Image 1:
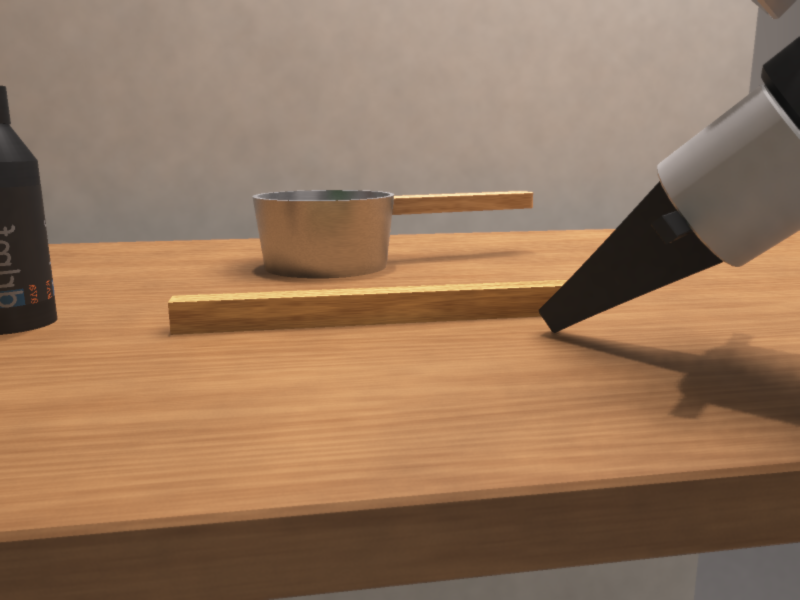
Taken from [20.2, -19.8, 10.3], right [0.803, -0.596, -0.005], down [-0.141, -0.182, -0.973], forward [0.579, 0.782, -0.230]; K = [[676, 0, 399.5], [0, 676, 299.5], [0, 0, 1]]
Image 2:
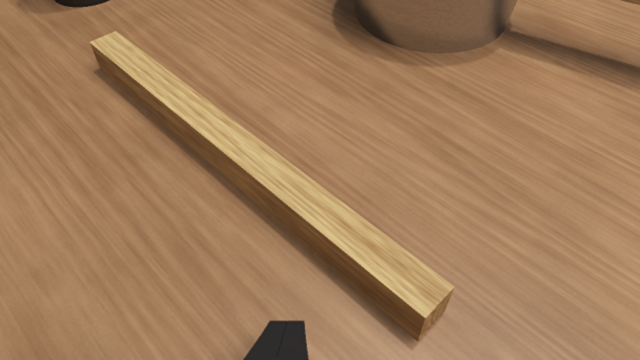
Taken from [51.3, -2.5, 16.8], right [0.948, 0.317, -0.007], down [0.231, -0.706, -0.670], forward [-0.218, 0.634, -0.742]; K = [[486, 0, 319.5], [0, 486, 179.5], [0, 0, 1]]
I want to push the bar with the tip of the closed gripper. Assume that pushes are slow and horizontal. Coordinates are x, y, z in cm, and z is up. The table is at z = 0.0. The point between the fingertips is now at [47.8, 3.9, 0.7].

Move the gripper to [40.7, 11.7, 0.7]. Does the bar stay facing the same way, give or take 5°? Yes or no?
Yes

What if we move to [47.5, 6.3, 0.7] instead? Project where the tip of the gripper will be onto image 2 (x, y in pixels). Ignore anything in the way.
[301, 278]
